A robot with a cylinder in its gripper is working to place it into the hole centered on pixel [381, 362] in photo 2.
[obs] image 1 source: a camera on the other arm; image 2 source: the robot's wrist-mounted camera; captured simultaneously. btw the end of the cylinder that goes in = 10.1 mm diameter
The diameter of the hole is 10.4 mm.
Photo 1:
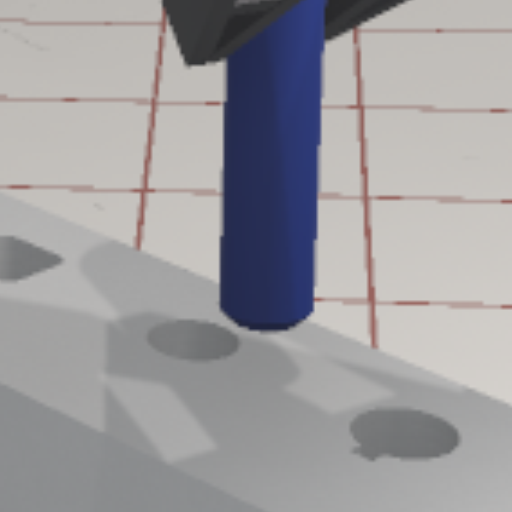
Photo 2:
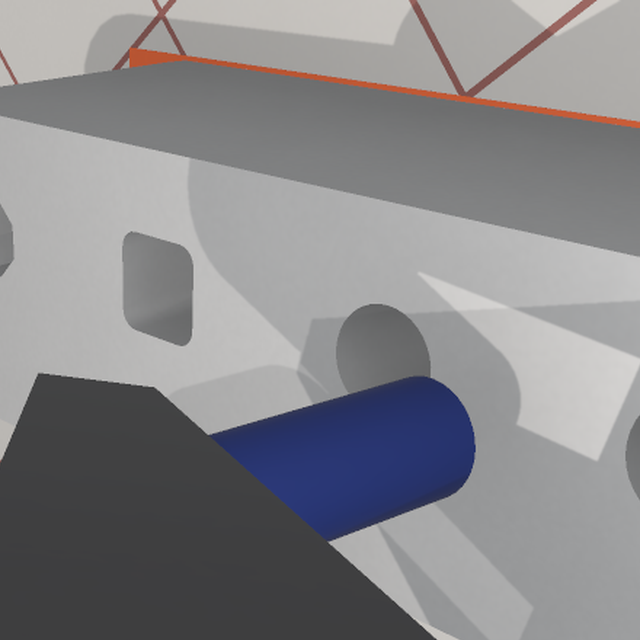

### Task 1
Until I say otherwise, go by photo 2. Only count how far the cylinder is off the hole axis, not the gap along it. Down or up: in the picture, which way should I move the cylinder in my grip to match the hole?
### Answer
up
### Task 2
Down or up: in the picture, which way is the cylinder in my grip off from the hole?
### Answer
down
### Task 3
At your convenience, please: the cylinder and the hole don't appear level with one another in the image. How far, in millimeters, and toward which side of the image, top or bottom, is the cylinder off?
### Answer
Toward the bottom, 7.4 mm
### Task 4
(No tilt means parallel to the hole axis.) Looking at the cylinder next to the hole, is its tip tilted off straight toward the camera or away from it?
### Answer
Its tip is tilted off toward the camera.
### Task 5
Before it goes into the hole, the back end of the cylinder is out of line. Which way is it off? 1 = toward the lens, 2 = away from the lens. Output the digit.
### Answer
2
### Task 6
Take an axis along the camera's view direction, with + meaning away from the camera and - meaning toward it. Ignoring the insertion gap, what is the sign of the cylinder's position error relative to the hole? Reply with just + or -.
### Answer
-
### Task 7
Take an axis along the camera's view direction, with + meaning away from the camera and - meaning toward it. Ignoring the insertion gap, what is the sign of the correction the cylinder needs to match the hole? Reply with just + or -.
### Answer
+
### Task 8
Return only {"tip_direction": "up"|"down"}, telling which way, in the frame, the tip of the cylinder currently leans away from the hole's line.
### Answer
{"tip_direction": "down"}
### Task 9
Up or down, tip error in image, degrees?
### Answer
Down 5°
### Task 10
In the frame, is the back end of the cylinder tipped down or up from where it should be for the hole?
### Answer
up
